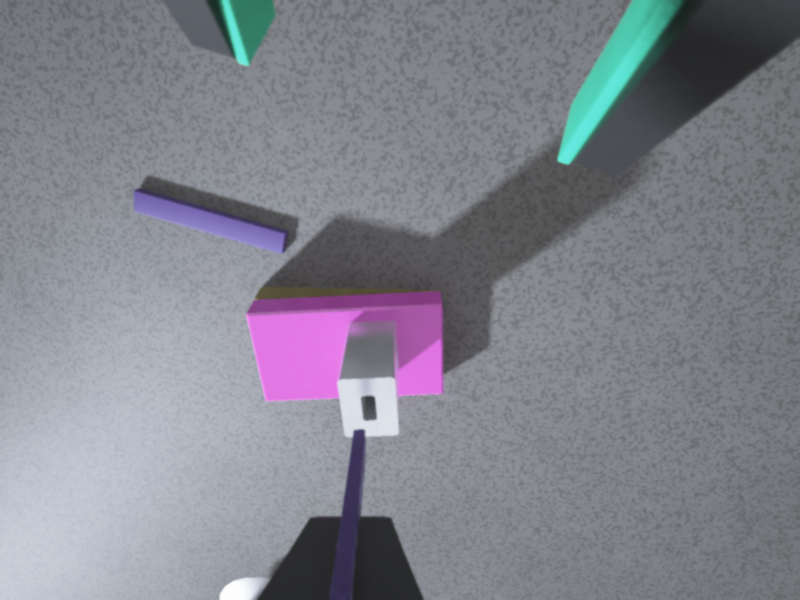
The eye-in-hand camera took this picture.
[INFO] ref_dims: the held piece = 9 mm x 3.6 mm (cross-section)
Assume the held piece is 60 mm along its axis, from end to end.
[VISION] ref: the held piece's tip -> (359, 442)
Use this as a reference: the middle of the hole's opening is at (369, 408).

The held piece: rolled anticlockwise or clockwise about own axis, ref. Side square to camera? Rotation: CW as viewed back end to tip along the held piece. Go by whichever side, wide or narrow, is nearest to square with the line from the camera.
anticlockwise
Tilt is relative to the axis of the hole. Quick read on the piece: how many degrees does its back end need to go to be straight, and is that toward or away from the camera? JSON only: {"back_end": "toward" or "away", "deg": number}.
{"back_end": "away", "deg": 15}
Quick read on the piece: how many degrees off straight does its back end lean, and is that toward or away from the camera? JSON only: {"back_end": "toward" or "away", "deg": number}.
{"back_end": "toward", "deg": 15}
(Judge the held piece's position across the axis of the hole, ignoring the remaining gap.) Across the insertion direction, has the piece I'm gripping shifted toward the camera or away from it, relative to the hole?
It has shifted away from the camera.
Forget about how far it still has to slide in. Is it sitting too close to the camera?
No
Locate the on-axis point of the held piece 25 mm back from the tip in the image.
(354, 494)
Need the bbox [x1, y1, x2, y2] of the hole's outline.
[360, 395, 377, 420]
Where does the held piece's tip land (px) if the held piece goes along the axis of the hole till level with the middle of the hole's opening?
(362, 414)
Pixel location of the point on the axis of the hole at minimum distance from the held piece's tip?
(366, 436)
